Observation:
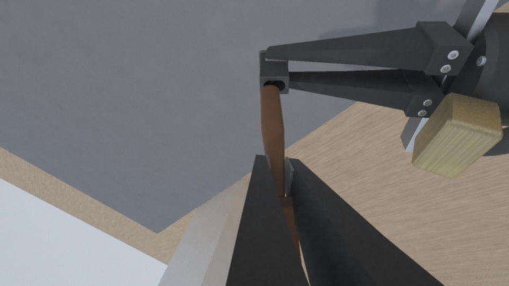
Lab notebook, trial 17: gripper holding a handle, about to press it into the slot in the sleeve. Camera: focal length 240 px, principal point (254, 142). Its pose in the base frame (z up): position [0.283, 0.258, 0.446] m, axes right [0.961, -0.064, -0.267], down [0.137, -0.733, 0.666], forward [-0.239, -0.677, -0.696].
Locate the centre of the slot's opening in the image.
(274, 86)
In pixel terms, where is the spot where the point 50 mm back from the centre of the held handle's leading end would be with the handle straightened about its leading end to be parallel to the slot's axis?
(269, 142)
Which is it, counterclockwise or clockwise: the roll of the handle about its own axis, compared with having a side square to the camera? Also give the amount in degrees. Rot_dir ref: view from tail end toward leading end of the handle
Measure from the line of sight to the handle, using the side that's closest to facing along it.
clockwise, 3.6°
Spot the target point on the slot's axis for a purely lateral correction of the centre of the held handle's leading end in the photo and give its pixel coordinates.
(274, 88)
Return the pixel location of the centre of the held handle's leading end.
(269, 87)
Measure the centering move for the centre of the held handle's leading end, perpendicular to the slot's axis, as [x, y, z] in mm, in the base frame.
[3.0, -0.4, -0.7]
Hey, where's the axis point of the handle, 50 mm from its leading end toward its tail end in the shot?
(273, 142)
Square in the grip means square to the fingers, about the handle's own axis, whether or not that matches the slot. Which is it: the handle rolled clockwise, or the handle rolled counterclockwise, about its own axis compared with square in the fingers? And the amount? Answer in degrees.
counterclockwise, 9.8°
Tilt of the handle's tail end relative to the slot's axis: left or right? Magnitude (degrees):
right, 2.6°
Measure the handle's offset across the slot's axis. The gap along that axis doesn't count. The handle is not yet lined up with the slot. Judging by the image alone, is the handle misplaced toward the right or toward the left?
Toward the left
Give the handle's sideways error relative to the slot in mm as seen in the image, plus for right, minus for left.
-3.1 mm
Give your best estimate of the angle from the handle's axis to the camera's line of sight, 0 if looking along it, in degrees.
31.1°
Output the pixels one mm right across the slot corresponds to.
1.6
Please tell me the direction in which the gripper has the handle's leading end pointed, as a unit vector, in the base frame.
[-0.26, 0.02, -0.96]
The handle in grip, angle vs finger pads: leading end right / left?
left
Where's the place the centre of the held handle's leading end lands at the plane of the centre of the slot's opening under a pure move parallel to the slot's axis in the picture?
(269, 85)
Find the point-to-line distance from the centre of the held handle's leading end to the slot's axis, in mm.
3.1 mm
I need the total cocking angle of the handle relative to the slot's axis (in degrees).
2.6°
